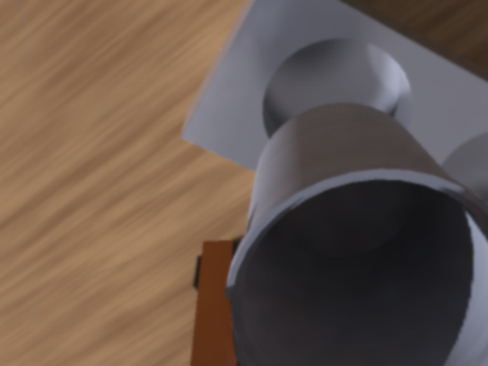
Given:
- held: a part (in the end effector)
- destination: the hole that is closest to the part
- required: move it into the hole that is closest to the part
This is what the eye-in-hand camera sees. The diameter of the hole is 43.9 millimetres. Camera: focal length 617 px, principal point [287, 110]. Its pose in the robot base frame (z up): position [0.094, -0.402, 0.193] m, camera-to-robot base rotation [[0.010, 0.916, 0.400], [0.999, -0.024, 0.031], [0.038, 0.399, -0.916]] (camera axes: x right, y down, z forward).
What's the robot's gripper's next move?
Swing the part's tail end 5° further from the camera, pivoting on its leading end. Shift the part 3.9 mm to the right and 2.1 mm further from the camera. Then push it straight in.

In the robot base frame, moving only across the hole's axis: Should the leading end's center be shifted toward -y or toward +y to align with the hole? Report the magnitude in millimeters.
4.3 mm +y

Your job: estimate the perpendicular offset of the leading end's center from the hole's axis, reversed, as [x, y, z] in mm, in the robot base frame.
[1.1, 4.3, 0.0]

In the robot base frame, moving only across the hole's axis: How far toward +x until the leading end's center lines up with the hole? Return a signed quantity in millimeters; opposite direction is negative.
1.1

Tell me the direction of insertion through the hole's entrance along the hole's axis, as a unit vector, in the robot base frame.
[0.00, 0.00, -1.00]
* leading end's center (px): [340, 183]
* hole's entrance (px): [337, 110]
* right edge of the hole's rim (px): [411, 92]
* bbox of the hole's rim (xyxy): [262, 38, 412, 176]
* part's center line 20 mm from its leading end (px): [352, 227]
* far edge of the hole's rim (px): [353, 174]
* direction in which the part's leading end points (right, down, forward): [-0.04, -0.31, 0.95]
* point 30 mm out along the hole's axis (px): [351, 159]
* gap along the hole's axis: 43.4 mm
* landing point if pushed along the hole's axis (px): [323, 107]
